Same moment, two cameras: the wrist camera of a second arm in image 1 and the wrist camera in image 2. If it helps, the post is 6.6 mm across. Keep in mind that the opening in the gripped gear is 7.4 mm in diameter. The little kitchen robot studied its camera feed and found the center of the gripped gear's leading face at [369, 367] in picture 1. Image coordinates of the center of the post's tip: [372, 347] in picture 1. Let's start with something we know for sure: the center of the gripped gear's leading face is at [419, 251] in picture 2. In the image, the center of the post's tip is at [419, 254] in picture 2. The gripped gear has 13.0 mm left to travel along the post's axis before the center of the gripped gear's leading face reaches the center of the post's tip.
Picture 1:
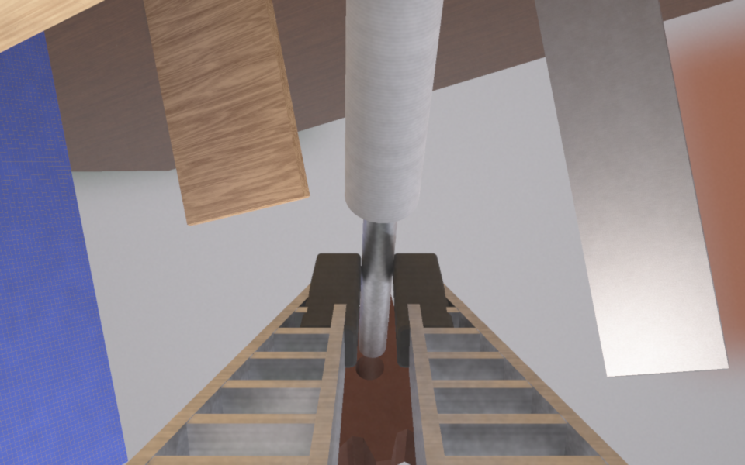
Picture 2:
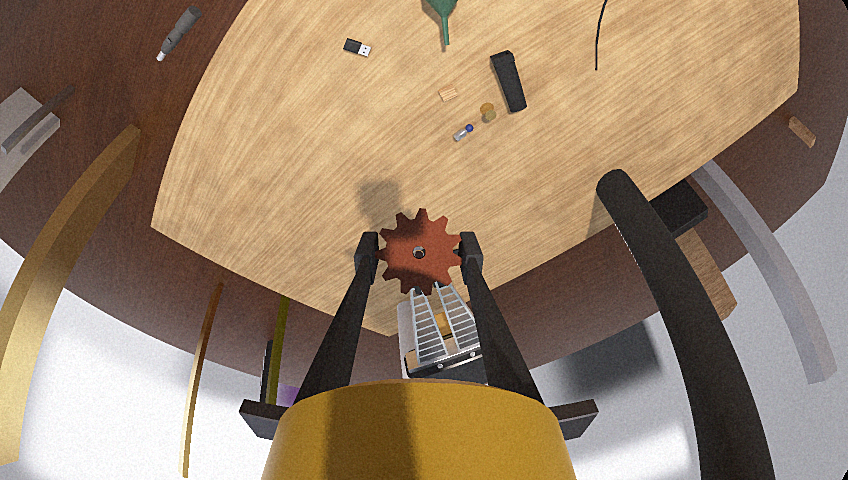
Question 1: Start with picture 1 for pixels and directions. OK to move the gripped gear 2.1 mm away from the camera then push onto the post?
No. That move goes the wrong way. Swing the gripped gear's back end 2° left, pivoting on its leading end. Move the gripped gear 2.1 mm toward the camera. Then push it straight on.
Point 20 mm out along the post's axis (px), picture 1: [369, 388]
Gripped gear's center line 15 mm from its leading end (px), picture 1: [370, 394]
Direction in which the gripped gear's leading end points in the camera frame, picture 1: [0.00, -0.64, -0.77]
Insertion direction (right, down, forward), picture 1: [0.04, -0.65, -0.76]
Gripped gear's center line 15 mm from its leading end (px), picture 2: [419, 252]
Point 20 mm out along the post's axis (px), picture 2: [420, 255]
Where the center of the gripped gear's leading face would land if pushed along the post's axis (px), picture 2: [418, 251]
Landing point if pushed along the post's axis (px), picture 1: [371, 339]
